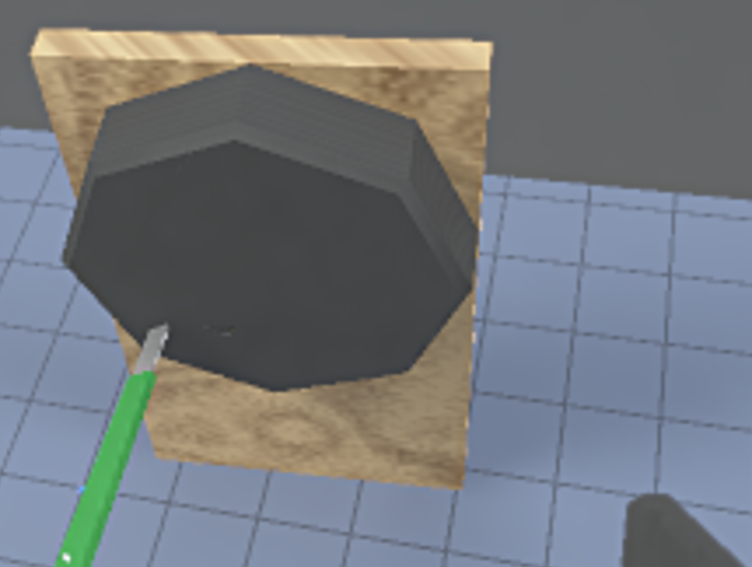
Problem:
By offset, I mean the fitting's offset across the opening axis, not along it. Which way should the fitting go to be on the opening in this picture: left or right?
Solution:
right
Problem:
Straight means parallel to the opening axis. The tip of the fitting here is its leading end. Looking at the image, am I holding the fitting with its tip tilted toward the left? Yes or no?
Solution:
No
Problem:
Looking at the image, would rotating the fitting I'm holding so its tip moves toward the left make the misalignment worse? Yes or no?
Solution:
No
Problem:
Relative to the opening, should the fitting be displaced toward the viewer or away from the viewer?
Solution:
Toward the viewer
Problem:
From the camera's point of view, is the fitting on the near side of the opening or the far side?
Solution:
The far side.
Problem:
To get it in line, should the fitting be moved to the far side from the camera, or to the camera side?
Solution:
To the camera side, 2 mm.
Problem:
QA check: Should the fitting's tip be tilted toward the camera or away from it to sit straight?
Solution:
The tip should be tilted 6° toward the camera.
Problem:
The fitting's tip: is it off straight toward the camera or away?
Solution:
Away, by 6°.
